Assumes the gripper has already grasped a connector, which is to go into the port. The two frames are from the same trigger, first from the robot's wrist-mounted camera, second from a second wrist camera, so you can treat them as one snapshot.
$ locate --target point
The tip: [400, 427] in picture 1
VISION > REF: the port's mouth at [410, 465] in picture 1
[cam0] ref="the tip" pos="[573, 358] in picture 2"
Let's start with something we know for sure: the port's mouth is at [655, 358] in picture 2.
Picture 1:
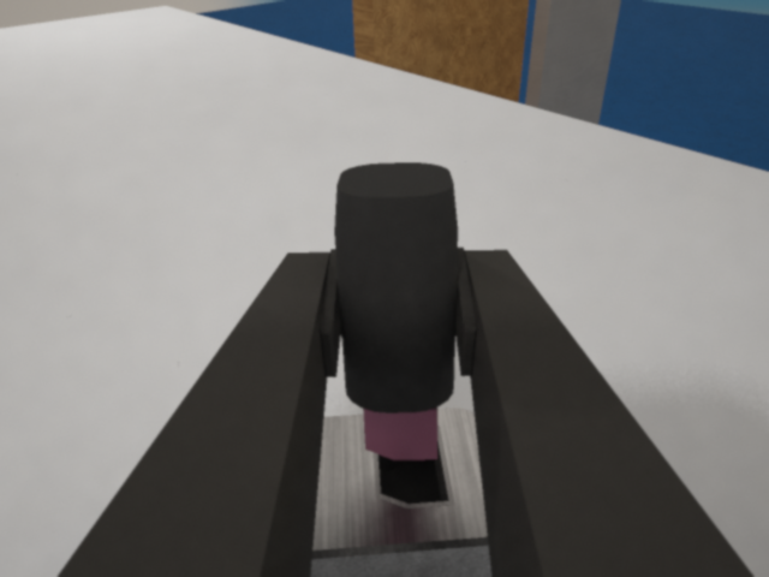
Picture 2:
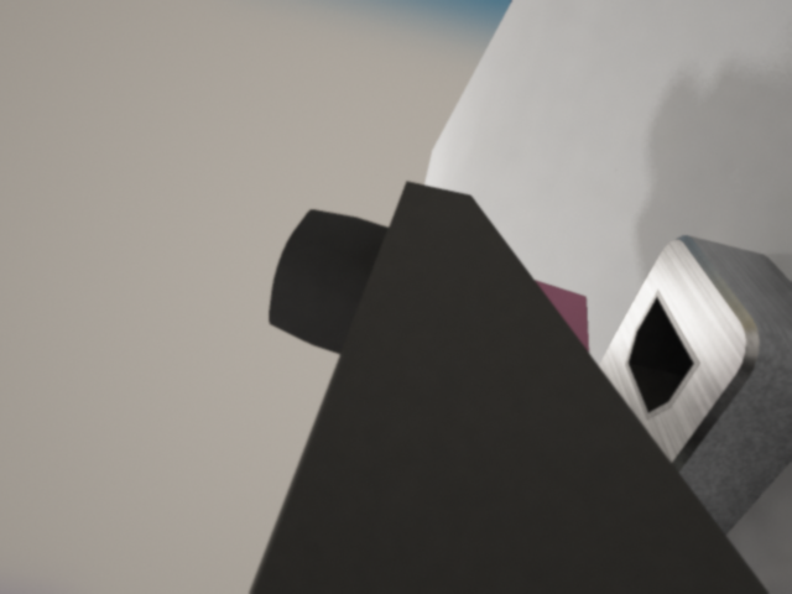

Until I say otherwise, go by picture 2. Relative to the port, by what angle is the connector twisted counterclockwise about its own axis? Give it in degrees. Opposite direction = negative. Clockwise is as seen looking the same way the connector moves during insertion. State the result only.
-5
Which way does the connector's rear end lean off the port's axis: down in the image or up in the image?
up
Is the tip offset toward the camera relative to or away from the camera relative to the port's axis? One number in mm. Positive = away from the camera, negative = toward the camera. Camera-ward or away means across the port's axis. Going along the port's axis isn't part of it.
-0.6
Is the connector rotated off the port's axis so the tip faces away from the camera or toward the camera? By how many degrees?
toward, 7°
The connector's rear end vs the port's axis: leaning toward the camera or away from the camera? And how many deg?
away, 7°
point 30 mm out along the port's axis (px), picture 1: [410, 324]
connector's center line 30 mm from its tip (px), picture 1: [396, 247]
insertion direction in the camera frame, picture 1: [0.03, 0.82, 0.56]
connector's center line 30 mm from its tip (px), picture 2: [359, 288]
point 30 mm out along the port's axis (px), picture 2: [441, 308]
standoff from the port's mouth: 11.4 mm
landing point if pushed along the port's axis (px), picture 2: [653, 376]
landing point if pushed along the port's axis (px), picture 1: [401, 475]
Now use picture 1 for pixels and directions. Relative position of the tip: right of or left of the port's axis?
left
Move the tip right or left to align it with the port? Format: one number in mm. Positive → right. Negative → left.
1.6
